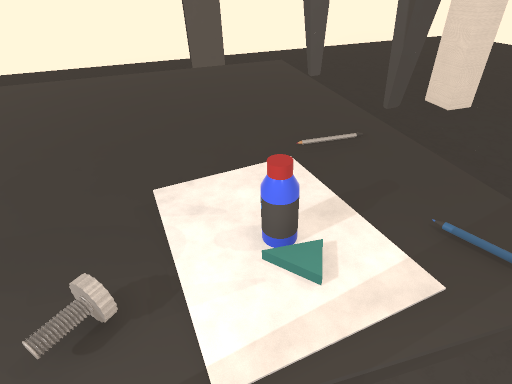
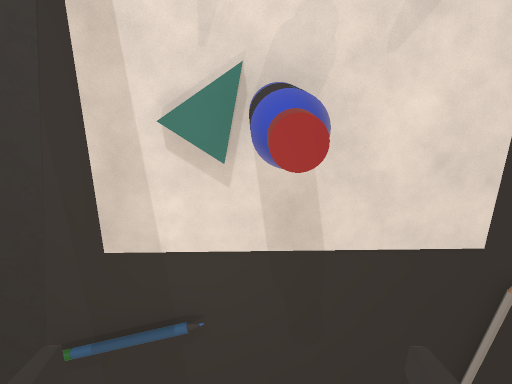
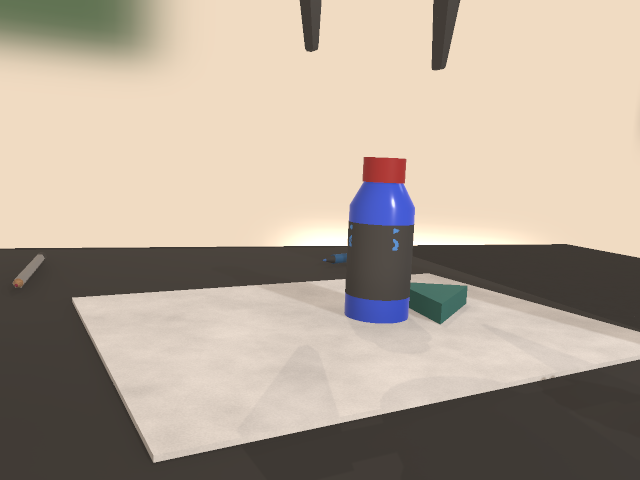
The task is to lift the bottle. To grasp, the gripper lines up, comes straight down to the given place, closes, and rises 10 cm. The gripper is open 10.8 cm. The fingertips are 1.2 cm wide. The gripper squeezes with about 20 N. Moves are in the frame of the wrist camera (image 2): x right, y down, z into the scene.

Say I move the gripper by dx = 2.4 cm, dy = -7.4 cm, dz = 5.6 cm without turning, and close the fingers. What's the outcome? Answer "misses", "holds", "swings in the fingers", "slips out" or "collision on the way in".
holds

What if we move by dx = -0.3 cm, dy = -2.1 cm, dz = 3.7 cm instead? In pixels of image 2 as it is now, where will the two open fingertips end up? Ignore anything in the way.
(104, 264) and (363, 267)
